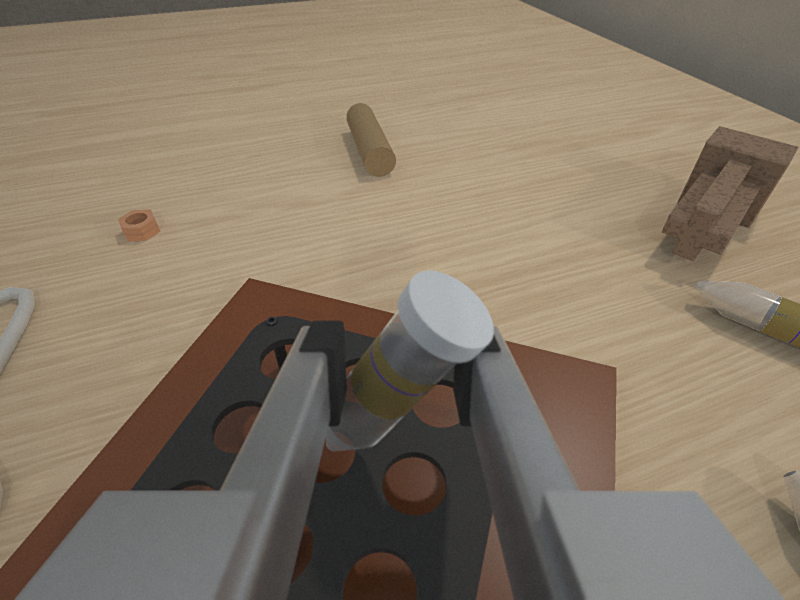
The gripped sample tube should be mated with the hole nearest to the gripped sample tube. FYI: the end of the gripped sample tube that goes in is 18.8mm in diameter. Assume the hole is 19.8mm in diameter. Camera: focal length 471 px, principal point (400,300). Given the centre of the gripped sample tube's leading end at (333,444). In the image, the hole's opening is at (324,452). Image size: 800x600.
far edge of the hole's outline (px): (318,426)
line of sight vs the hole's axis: 29°
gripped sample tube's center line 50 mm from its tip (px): (413,352)
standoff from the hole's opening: 0.0052 m
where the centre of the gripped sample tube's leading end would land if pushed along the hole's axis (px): (334,452)
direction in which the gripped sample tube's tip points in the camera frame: [-0.48, 0.64, 0.60]
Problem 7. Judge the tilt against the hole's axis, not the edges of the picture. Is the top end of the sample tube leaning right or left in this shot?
Right.
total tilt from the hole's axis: 29°
